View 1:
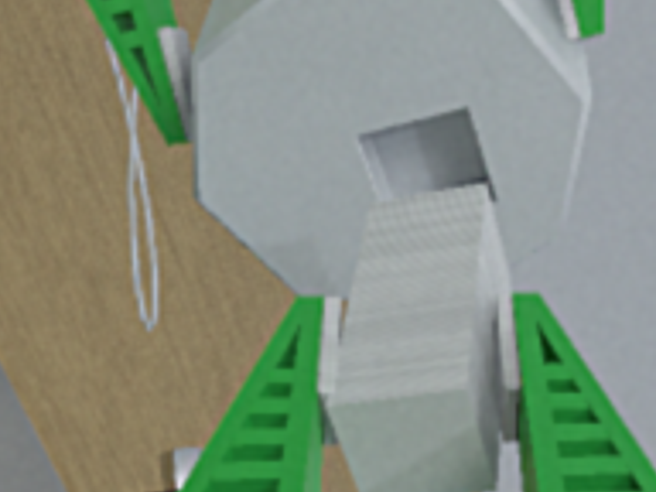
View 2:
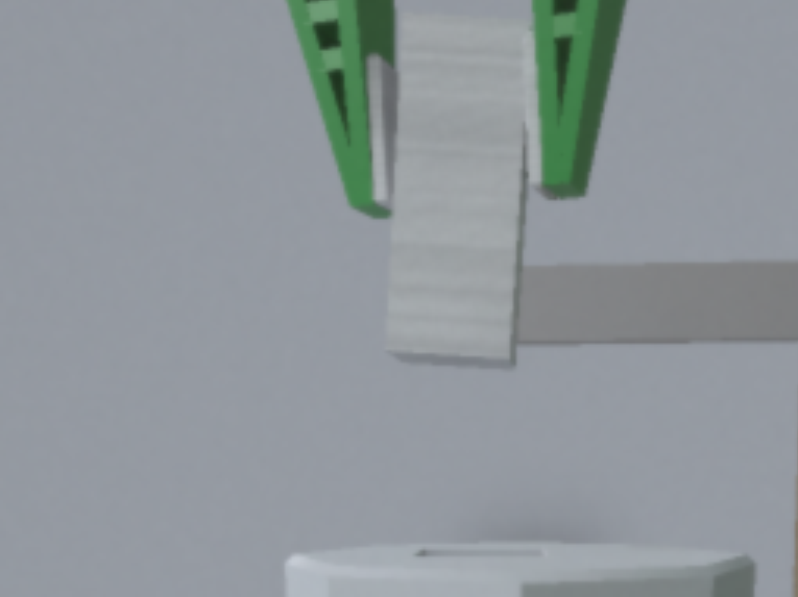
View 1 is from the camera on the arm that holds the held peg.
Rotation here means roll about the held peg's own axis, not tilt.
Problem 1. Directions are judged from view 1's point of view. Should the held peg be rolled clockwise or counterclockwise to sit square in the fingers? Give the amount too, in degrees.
Clockwise, 14°

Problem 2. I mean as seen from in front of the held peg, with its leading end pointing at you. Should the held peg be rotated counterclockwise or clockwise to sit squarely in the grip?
Counterclockwise

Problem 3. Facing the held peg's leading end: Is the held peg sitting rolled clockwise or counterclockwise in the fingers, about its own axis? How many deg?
Clockwise, 14°

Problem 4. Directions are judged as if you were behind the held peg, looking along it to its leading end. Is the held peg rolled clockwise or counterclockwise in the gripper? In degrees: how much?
Counterclockwise, 14°
